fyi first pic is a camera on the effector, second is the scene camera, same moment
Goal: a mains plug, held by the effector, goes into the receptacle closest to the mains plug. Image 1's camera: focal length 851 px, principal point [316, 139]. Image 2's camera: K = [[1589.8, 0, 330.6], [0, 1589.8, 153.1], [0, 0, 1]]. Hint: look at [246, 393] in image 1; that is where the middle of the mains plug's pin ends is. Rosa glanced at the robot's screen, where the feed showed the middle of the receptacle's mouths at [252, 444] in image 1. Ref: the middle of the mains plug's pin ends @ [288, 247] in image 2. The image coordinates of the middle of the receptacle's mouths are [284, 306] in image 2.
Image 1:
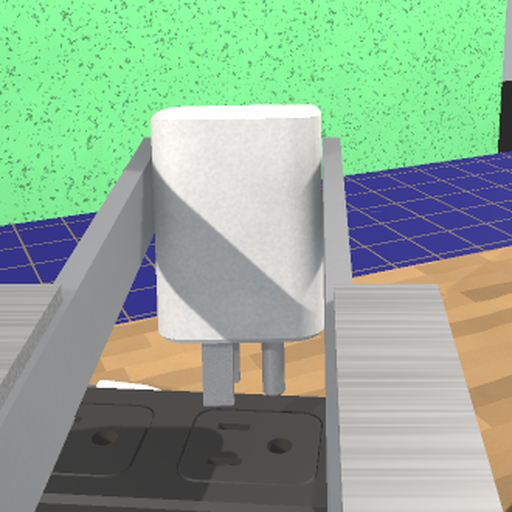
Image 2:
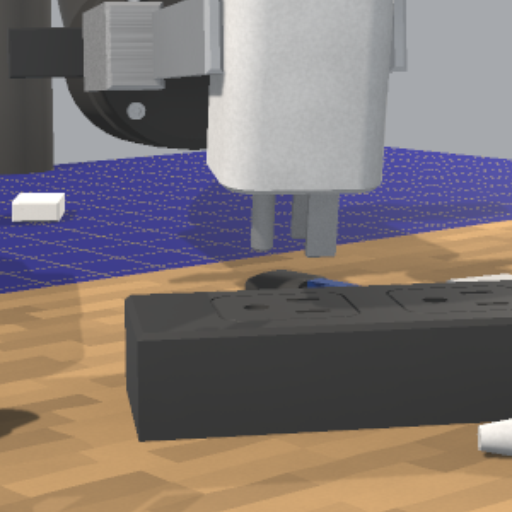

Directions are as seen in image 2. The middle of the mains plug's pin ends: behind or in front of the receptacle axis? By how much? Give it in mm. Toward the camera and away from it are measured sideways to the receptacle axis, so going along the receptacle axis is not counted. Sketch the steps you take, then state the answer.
Image 2: tip at [288, 247], receptacle at [284, 306]
Image 1: tip at [246, 393], receptacle at [252, 444]
Let g be the gap along the axis, d the offset away from image 2's camera, and s the offset to the right in image 2
s ≈ 1.1 mm
In image 2 it looks 12.2 mm out along the axis: 0.98 g + 0.2 d = 12.2
In image 1 it looks 10.4 mm out along the axis: 0.83 g - 0.53 d + 0.17 s = 10.4
Solving: g = 12.4 mm, d = 0.2 mm
Answer: behind, 0.2 mm
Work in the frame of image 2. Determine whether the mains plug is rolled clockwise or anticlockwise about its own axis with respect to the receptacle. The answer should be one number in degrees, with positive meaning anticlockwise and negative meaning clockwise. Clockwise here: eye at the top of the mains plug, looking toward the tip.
4
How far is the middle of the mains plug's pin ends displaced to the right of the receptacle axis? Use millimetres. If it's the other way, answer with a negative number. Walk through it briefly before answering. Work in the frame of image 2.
Tip at [288, 247], receptacle at [284, 306]
Gap along the axis ≈ 12.4 mm
Pushed straight in, it lands at [289, 305]
Its miss has a component of 5.2 px to the right
Scale that way ≈ 4.74 px/mm
Offset = 5.2 / 4.74 = 1.1 mm
Answer: 1.1
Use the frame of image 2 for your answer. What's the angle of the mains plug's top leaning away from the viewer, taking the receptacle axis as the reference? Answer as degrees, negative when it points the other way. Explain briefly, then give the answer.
If it were straight, the mains plug would be seen about 81° from end-on
It's seen about 72° from end-on
Its top leans 81 - 72 = 9° toward the viewer, so its tip points away from the viewer
Answer: -9
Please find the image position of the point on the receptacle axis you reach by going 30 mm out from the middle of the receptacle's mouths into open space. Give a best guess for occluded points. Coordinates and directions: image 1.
[250, 317]
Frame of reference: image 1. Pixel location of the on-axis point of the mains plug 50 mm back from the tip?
[240, 160]
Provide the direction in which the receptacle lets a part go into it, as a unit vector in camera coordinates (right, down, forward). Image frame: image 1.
[0.00, 0.97, 0.25]
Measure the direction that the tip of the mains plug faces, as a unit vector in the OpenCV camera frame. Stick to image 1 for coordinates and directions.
[0.02, 1.00, 0.09]
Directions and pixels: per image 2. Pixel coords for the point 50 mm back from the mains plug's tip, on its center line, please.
[301, 12]
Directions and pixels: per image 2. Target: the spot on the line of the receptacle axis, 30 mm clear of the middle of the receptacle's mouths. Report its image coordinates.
[283, 165]
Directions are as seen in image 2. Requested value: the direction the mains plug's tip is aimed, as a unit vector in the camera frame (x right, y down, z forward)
[-0.06, 0.97, 0.24]
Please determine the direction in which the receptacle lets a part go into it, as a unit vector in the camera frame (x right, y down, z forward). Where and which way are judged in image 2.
[0.00, 0.99, 0.10]
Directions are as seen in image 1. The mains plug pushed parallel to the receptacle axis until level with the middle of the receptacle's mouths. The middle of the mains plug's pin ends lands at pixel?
[247, 444]
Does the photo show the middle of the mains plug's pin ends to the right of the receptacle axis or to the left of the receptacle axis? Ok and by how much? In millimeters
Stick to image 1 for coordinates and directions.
left, 1.1 mm
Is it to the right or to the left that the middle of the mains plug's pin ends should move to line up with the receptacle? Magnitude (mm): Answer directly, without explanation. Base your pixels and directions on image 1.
right, 1.1 mm
